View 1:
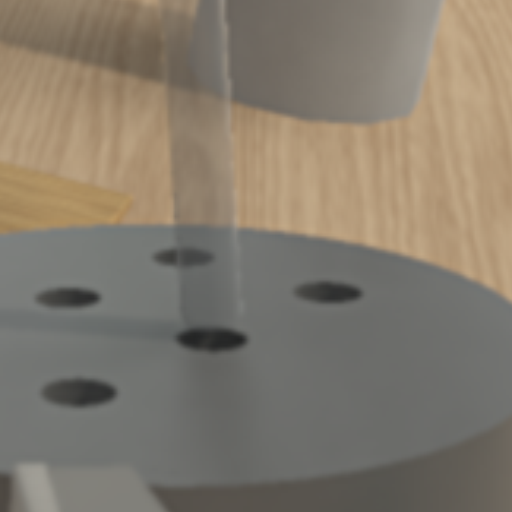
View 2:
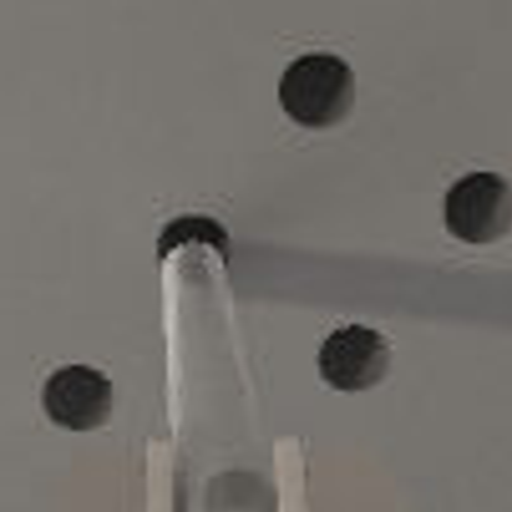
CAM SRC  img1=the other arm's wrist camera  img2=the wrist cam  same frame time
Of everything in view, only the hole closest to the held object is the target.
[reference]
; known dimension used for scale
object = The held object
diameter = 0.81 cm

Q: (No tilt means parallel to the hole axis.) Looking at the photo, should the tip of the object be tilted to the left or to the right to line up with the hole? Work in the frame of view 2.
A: To the right.

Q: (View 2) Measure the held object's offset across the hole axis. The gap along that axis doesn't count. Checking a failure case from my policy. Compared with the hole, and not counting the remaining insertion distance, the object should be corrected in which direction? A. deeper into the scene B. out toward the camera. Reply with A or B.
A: B

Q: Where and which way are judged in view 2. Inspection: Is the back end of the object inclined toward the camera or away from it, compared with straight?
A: The back end is inclined 6° toward the camera.
